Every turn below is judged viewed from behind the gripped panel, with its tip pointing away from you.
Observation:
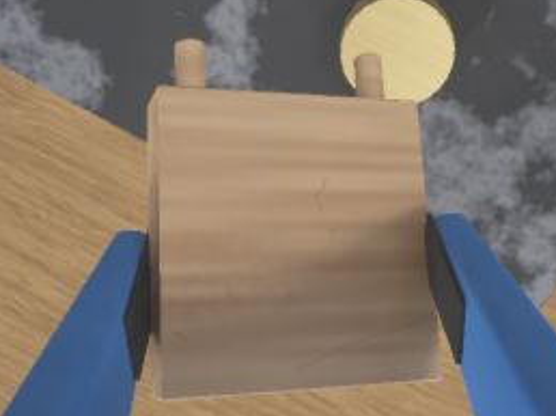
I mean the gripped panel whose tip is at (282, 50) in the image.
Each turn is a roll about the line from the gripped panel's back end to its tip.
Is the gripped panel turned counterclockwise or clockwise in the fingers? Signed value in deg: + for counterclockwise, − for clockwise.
-19.8

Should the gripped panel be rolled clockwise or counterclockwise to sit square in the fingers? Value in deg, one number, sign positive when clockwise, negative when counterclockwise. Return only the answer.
-19.8
